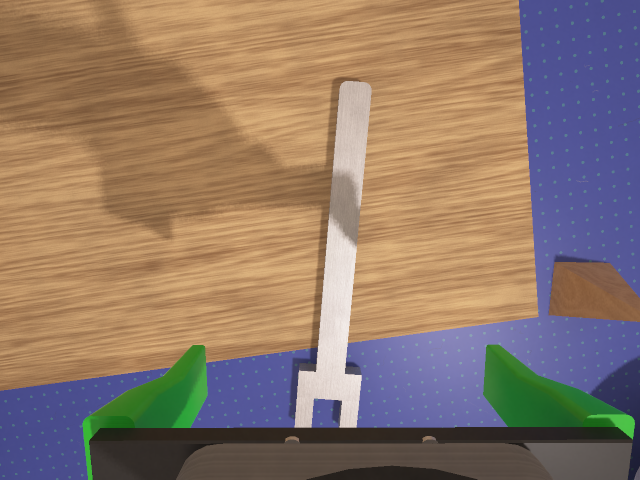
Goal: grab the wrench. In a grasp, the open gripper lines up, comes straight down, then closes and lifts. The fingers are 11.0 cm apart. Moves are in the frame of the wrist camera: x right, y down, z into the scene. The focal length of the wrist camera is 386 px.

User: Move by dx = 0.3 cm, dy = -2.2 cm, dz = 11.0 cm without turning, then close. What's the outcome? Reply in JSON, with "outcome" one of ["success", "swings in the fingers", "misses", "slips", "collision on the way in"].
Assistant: {"outcome": "success"}

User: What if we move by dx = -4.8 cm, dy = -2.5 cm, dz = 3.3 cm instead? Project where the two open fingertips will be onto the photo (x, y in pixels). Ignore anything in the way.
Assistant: [127, 295] and [356, 295]

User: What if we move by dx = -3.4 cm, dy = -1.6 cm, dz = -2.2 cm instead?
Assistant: [87, 347] and [413, 346]

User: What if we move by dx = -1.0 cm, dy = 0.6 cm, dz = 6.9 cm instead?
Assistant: [224, 340] and [415, 340]
